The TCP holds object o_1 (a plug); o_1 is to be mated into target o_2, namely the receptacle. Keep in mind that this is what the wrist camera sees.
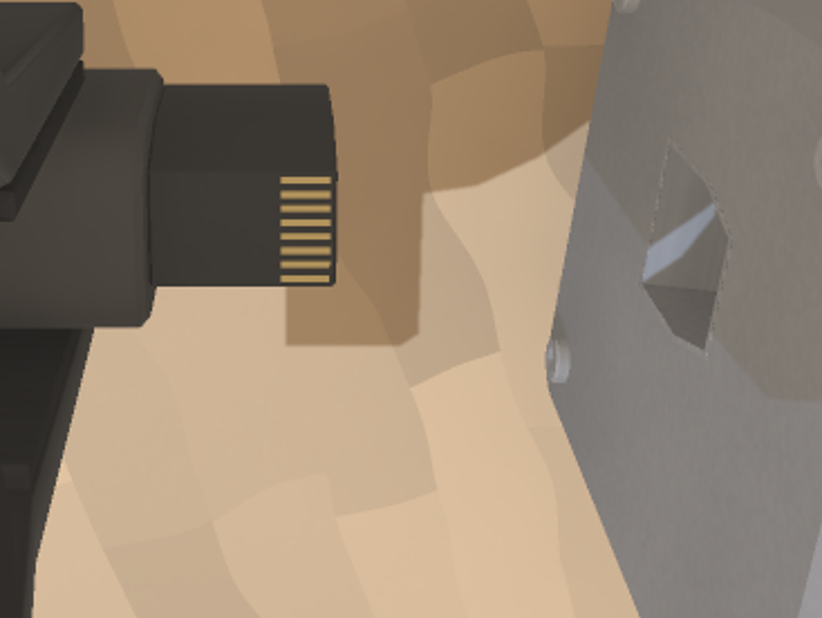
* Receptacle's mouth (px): [683, 252]
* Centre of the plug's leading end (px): [332, 190]
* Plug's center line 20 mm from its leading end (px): [73, 190]
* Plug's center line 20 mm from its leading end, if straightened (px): [73, 162]
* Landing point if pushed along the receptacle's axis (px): [704, 230]
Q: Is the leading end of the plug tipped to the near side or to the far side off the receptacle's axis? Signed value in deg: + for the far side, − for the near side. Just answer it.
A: -3
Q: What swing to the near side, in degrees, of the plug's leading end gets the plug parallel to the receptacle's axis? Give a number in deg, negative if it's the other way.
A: -3
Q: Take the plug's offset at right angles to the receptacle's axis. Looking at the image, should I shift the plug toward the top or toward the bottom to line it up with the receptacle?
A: Shift it toward the bottom of the image.
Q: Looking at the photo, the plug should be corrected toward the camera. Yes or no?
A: No
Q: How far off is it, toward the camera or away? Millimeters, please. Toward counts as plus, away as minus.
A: +3.9 mm
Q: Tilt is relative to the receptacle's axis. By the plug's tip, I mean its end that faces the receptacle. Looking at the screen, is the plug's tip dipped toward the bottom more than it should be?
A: No
